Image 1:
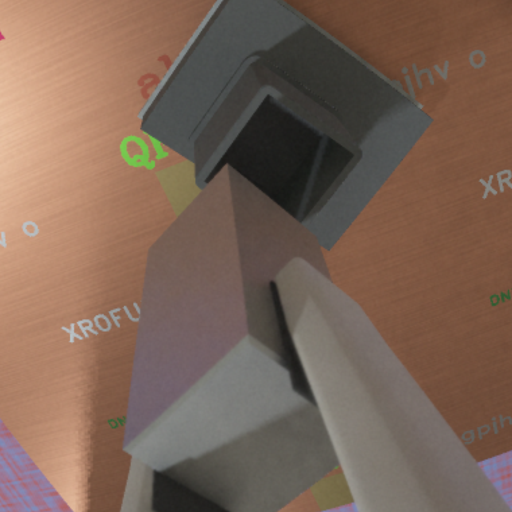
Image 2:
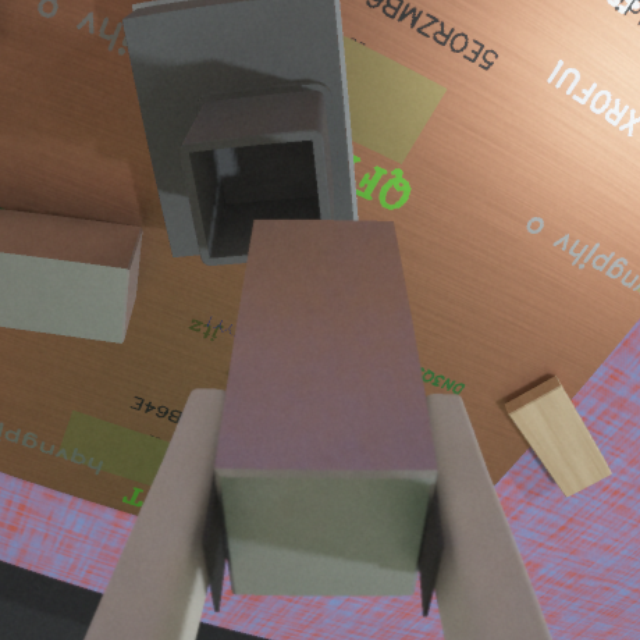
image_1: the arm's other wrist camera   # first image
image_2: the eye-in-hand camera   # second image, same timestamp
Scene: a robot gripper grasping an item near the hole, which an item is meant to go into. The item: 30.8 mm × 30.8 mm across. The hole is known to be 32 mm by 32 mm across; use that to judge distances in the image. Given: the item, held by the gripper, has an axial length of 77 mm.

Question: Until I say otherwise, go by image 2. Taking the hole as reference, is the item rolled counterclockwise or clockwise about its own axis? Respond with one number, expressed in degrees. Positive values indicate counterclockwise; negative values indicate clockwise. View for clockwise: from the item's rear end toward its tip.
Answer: -6.0
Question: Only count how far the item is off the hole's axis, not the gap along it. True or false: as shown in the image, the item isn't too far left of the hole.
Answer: True
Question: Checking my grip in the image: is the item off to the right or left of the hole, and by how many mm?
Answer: Right, 18 mm
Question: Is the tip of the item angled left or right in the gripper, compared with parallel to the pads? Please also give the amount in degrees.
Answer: Left, 1.2°
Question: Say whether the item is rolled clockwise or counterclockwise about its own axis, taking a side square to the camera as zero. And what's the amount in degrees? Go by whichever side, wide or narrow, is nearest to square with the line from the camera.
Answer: Clockwise, 1.1°
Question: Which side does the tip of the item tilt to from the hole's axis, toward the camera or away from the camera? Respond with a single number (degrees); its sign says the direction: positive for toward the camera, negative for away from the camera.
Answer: -0.2
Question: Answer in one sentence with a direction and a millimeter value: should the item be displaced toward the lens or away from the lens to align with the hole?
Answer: It should be displaced 3 mm toward the lens.
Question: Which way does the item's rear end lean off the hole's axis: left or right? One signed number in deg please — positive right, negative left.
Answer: 1.2
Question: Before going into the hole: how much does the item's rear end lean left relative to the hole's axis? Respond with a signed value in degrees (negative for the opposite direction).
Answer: -1.2
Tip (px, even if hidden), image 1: (232, 241)
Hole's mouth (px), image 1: (279, 167)
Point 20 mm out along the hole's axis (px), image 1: (289, 192)
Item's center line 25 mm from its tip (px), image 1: (237, 290)
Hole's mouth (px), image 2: (258, 201)
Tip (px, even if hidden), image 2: (323, 277)
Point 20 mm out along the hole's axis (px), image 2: (250, 236)
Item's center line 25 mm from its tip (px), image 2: (323, 341)
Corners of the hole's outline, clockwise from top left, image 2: (188, 152), (312, 139), (324, 249), (209, 258)
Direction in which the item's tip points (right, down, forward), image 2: [0.01, -0.63, 0.78]
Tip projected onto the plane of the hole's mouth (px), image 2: (324, 220)
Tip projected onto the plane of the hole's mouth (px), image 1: (226, 199)
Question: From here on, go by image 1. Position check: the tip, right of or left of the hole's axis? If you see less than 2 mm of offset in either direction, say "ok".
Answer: Left
